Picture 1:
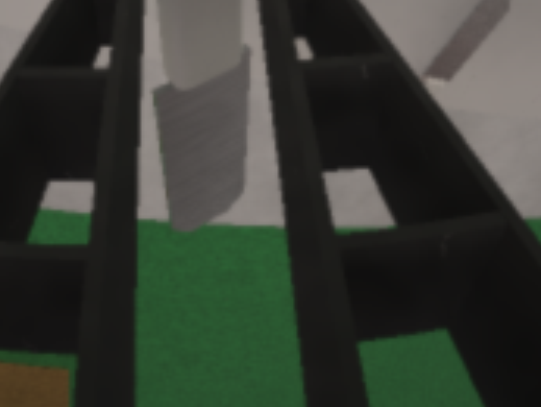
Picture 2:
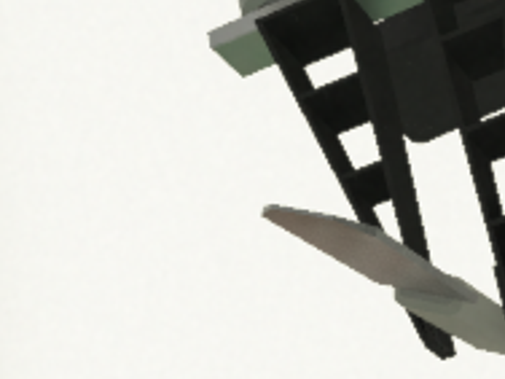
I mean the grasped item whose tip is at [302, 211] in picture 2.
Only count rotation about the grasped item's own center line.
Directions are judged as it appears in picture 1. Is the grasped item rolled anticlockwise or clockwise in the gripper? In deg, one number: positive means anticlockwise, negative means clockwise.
30
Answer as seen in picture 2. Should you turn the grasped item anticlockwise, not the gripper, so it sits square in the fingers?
yes
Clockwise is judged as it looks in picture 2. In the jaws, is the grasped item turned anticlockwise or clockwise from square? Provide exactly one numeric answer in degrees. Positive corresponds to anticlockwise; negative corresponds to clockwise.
-30
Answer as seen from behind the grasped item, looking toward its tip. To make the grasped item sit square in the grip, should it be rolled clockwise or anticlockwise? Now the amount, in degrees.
30° clockwise
